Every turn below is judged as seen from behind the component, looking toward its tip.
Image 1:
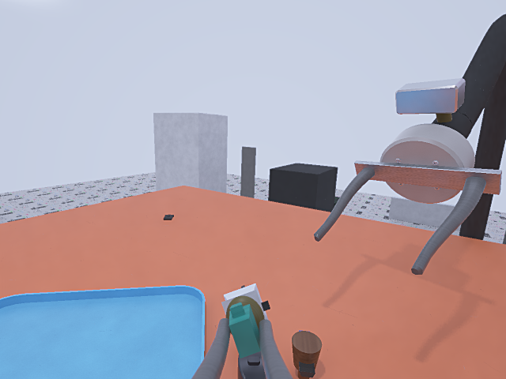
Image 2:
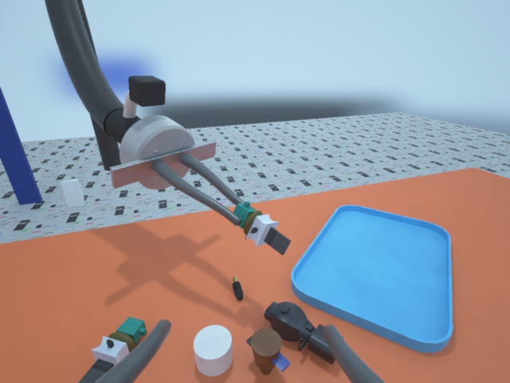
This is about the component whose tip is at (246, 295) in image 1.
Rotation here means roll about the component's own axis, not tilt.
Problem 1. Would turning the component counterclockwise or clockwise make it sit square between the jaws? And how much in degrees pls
21 deg clockwise
